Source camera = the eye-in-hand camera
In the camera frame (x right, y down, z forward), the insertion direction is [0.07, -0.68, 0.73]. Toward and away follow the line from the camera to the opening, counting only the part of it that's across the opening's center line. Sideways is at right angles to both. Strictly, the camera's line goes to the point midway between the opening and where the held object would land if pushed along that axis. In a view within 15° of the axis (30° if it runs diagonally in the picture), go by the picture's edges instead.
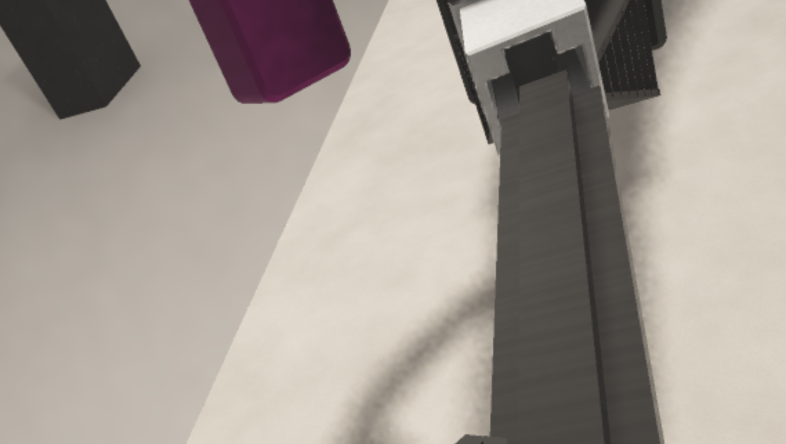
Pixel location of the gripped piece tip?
[555, 123]
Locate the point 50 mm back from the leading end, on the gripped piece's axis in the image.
[571, 362]
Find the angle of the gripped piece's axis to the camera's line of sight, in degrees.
26 deg
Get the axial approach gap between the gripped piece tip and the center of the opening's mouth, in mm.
11 mm
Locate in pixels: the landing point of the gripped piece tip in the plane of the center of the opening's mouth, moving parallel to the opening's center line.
[545, 91]
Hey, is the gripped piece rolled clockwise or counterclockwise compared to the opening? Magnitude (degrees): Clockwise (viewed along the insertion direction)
counterclockwise, 1 deg
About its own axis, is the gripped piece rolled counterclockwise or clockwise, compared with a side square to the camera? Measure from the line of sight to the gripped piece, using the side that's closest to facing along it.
counterclockwise
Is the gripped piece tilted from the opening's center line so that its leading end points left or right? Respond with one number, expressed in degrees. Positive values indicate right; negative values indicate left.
6
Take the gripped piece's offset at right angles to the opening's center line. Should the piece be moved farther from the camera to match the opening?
No
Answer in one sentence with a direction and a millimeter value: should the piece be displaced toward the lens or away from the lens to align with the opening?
It should be displaced 1 mm toward the lens.
